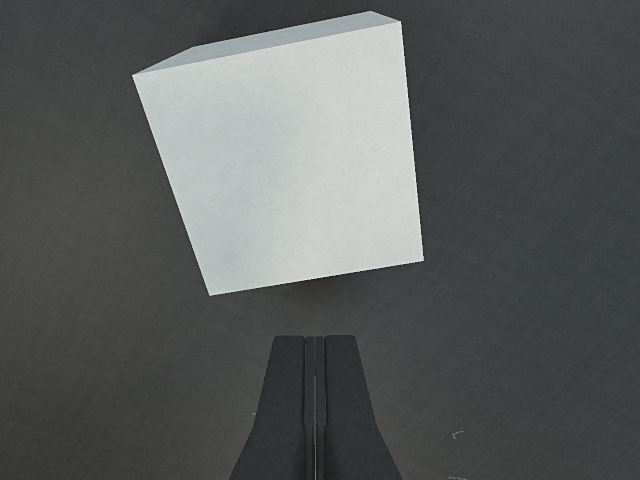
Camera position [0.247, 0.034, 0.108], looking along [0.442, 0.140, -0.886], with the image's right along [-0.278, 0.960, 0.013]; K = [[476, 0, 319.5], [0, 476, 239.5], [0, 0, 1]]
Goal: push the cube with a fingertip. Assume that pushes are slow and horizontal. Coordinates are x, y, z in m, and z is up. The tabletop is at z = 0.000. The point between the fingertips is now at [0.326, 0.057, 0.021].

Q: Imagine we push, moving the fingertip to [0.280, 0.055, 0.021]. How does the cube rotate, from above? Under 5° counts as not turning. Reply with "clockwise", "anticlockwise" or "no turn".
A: anticlockwise

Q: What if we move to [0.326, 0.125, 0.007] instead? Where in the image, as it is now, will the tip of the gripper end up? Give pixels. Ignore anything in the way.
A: [540, 386]

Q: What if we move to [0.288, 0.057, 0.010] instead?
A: [359, 218]
